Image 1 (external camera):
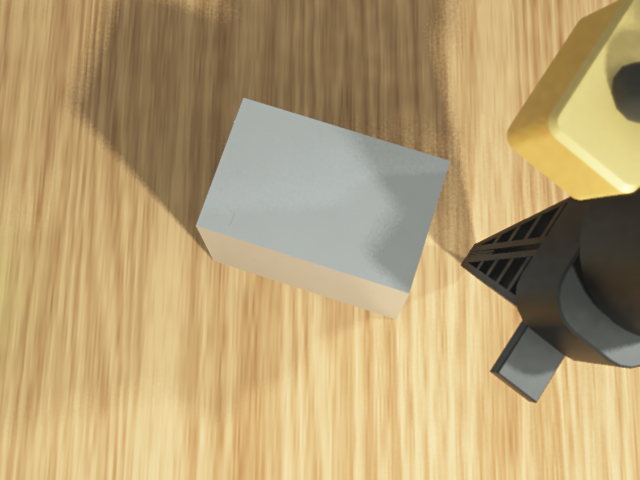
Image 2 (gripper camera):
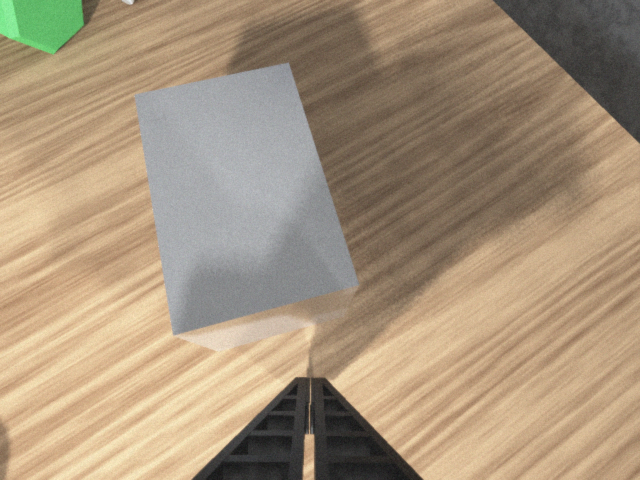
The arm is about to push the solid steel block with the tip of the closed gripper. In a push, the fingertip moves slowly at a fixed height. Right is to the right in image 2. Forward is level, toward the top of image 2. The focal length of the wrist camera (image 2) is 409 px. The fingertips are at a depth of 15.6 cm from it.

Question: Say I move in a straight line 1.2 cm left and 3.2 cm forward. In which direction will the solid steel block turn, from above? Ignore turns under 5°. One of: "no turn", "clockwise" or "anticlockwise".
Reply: no turn

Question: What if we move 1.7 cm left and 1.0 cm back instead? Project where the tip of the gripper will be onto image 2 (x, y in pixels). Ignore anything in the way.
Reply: (265, 419)

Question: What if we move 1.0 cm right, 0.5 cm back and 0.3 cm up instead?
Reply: (336, 405)
